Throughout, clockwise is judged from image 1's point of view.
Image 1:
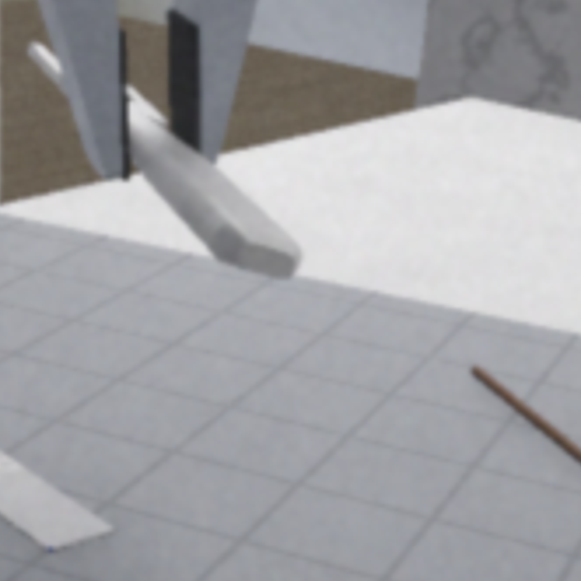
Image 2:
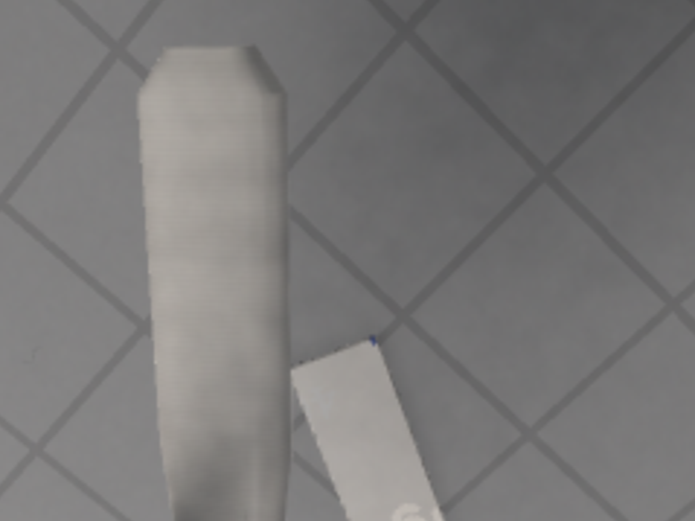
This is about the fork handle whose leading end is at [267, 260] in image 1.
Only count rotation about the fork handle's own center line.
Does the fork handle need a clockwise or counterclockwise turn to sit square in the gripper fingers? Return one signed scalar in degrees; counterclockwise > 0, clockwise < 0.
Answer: 23.2
